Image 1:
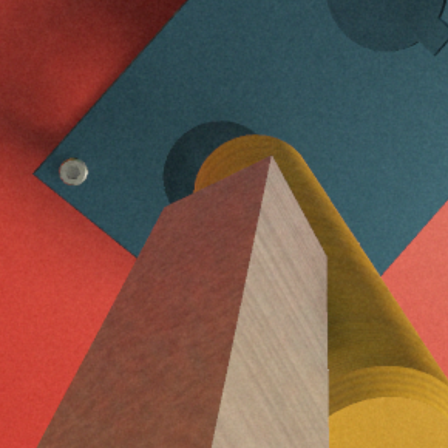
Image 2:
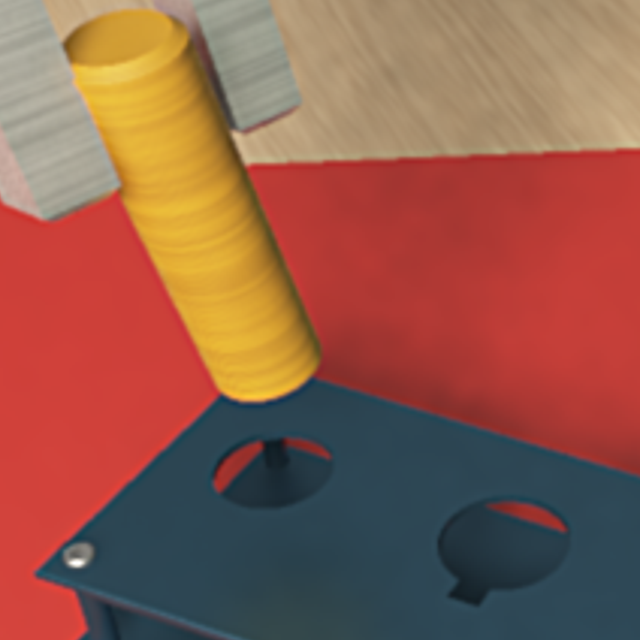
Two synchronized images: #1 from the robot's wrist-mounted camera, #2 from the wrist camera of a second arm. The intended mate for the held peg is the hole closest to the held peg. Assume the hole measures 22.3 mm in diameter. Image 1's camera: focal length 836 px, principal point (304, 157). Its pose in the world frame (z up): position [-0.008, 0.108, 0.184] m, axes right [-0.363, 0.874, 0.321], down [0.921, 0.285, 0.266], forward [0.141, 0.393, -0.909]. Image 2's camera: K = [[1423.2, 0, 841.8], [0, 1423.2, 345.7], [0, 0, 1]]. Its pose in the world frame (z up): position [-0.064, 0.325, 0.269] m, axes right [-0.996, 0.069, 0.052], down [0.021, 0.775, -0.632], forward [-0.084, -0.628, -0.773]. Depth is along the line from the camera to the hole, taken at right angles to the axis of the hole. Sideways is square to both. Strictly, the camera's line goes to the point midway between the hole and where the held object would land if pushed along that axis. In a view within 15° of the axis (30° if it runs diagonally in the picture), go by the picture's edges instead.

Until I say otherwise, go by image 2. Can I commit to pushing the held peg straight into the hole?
Not yet. Swing the held peg's tail end 11° right and 3° farther from the camera, pivoting on its tip. Shift the held peg 2.5 mm left and 3.3 mm farther from the camera. Then push it straight in.
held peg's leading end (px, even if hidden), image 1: (252, 187)
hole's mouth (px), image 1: (220, 177)
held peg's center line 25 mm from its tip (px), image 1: (279, 250)
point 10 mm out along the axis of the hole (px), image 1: (223, 185)
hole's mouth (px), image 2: (274, 469)
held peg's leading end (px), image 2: (271, 368)
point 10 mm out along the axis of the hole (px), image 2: (267, 431)
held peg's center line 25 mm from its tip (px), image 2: (224, 268)
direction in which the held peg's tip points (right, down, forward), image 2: [0.04, 0.70, 0.71]
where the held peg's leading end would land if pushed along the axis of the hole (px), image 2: (289, 478)
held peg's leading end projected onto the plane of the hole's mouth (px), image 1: (237, 165)
